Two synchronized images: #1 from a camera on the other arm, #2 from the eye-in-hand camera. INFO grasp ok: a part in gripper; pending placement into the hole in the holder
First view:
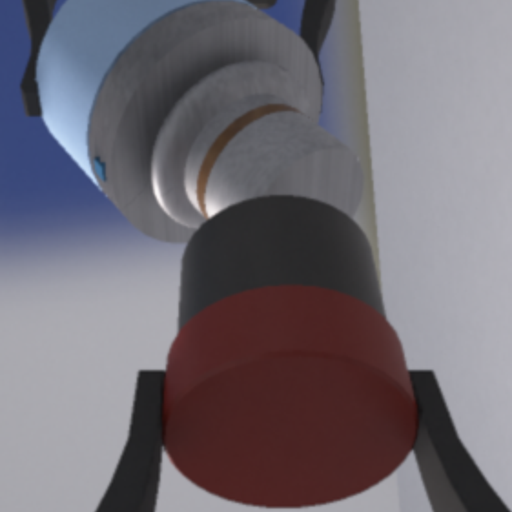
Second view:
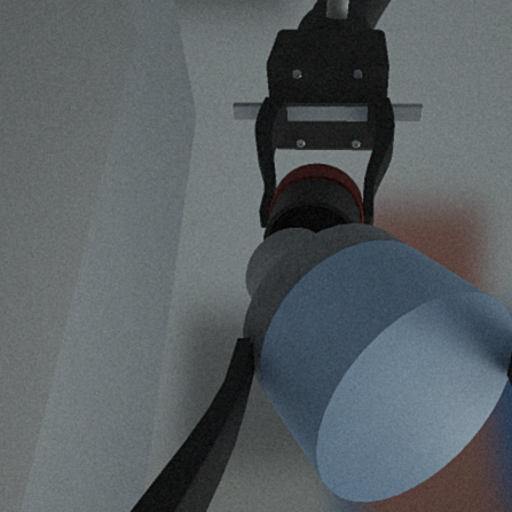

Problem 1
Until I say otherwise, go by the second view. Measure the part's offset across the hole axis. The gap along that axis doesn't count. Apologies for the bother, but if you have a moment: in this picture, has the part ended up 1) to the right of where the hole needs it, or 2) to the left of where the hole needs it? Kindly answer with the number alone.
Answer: 2
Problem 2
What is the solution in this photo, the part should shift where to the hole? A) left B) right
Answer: B
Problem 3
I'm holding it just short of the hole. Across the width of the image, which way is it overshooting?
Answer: To the left.
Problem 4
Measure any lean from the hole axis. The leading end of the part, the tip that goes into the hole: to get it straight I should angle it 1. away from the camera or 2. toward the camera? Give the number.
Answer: 2
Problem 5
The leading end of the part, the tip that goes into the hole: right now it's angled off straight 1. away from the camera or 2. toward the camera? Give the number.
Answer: 1
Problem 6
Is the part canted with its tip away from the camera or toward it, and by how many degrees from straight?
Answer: Tip away from the camera, 8°
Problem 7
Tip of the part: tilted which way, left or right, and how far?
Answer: 32° to the left
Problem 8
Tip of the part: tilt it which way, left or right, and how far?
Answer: 32° to the right
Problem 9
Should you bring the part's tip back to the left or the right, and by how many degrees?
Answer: The right, 32°
